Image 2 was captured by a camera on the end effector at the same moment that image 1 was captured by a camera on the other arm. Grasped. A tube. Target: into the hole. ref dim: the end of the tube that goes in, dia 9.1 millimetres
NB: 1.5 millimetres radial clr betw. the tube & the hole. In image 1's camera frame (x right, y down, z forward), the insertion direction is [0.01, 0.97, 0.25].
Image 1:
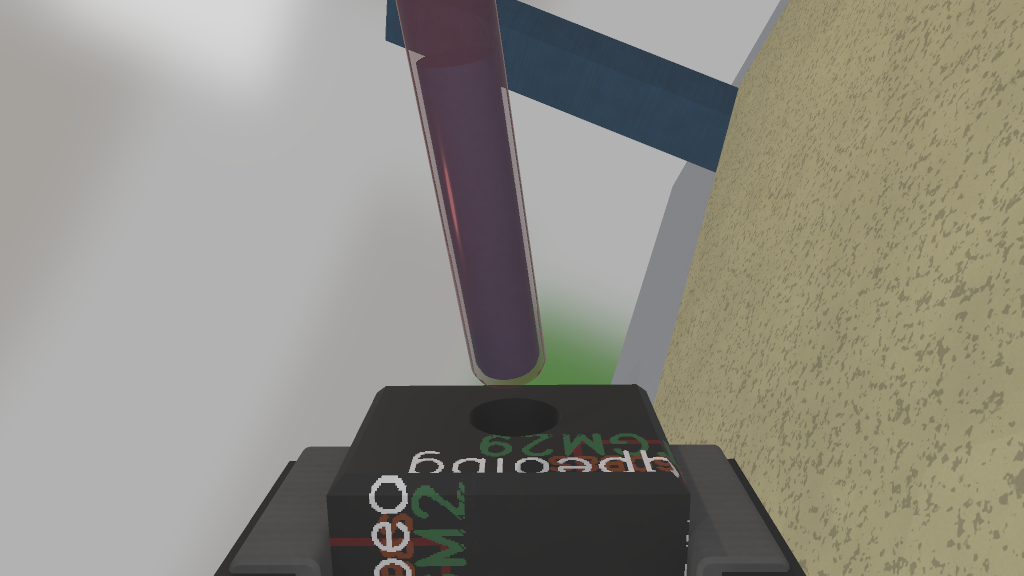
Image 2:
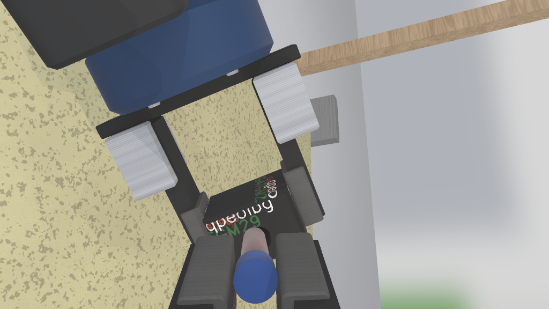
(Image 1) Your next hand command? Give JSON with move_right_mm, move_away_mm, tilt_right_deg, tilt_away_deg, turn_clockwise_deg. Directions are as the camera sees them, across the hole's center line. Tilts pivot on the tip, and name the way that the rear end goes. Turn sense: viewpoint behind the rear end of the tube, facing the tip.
{"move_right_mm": 0.5, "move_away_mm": 5.1, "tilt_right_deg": 7, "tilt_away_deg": 16, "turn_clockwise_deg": 0}
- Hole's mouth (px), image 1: (514, 416)
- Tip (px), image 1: (509, 367)
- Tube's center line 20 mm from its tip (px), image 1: (483, 216)
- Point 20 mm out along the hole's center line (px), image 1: (512, 265)
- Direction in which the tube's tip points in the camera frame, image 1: [0.14, 0.86, 0.50]
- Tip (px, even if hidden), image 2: (254, 238)
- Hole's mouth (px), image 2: (257, 239)
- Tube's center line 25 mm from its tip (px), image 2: (254, 249)
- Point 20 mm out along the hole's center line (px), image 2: (258, 262)
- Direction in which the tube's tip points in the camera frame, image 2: [-0.06, 0.05, 1.00]
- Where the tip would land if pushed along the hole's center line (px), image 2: (254, 229)
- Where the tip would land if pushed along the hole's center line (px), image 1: (510, 433)

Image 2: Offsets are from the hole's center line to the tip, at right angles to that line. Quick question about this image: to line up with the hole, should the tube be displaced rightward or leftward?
It should be displaced rightward.

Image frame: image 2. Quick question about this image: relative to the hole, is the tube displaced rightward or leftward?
It's displaced leftward.
